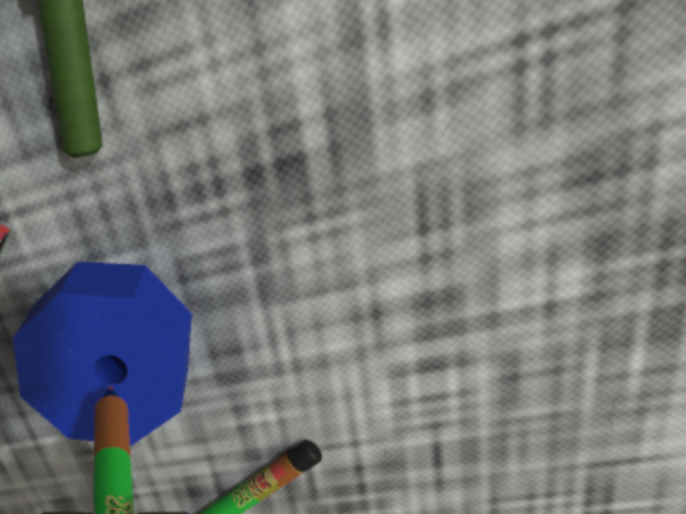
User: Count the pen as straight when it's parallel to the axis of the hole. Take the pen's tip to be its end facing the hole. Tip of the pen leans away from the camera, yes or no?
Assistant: Yes

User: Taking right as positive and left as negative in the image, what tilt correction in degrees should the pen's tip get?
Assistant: 11°

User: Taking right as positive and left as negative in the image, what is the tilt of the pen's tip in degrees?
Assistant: -11°

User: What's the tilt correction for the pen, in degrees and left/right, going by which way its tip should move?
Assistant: 11° right

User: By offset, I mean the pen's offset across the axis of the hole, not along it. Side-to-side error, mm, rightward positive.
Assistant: 1.7 mm
